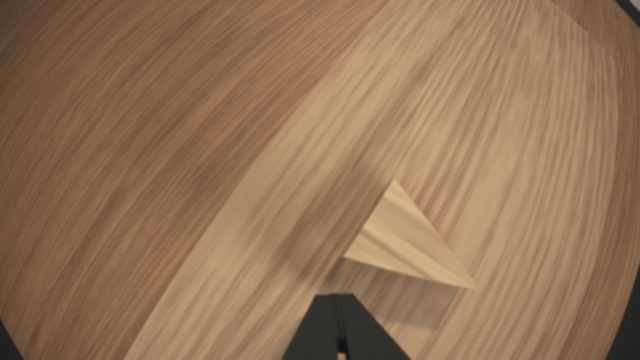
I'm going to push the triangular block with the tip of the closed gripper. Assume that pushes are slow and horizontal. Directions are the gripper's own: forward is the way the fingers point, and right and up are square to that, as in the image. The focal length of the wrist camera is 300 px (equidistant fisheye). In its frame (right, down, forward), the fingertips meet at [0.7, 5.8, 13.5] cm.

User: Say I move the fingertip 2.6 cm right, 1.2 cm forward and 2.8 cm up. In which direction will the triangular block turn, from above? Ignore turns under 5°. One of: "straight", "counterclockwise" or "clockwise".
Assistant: clockwise

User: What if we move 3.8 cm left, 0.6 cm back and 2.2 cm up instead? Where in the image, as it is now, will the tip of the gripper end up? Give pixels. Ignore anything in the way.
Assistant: [247, 266]

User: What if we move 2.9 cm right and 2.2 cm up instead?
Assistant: [396, 257]

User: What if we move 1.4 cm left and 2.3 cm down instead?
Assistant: [305, 337]

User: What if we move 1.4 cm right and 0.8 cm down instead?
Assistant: [361, 312]

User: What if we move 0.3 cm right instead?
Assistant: [340, 300]

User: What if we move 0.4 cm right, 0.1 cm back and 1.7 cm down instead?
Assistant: [341, 328]

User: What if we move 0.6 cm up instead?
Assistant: [333, 290]
